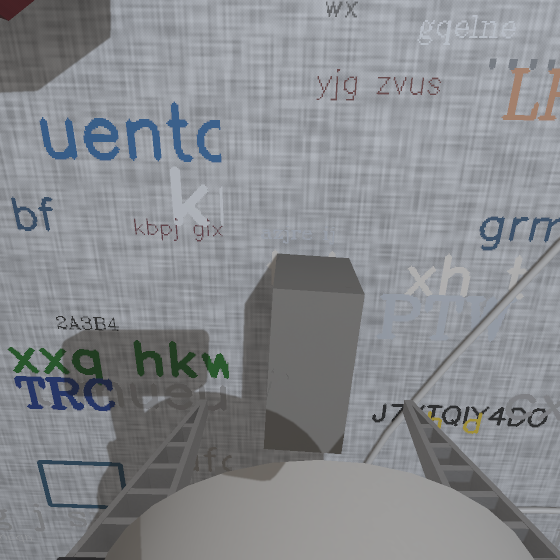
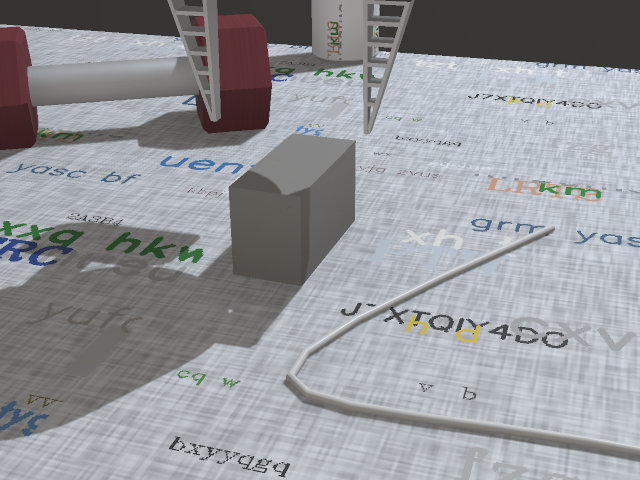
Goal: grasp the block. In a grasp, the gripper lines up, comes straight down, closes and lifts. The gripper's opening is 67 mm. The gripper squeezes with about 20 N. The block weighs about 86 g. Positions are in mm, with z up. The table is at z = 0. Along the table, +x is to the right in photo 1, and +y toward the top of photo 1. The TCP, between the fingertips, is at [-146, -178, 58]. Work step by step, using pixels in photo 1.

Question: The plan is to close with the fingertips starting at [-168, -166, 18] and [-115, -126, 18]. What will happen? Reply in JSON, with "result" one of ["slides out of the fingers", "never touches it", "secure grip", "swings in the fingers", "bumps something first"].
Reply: Open fingertips: [250, 321] and [385, 229]
Their height above the table: 18 mm
Way in: clear.
The fingers overlap it by 24 mm from their tips.
They meet a corner or a slope.
That's too steep for friction to hold.
Answer: {"result": "slides out of the fingers"}
